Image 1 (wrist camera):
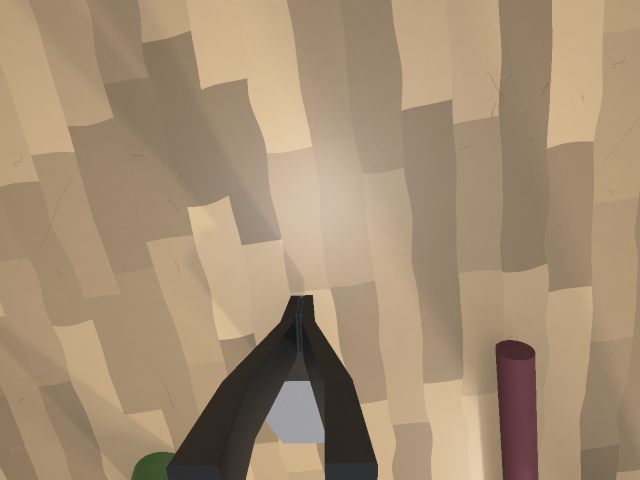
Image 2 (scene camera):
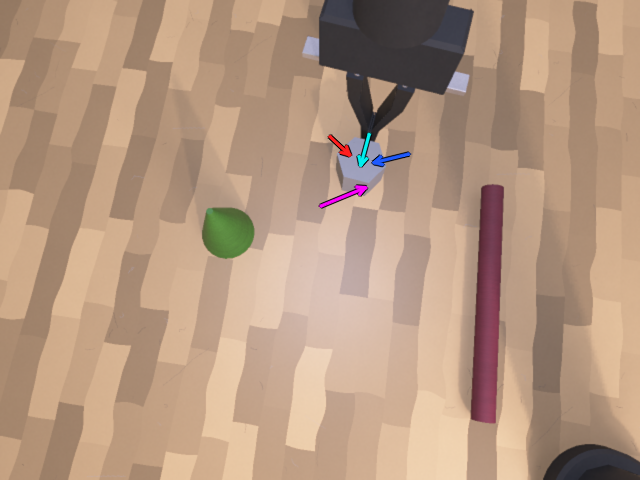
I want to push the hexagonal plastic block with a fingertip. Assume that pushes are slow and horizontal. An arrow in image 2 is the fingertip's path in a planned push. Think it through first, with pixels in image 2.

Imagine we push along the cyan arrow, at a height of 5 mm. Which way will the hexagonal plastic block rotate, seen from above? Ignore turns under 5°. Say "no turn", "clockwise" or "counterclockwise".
Center of mass: (359, 167)
Path: (369, 134) to (360, 165)
The line of the push goes through the center of mass.
That leaves almost no lever to turn it.
Answer: no turn
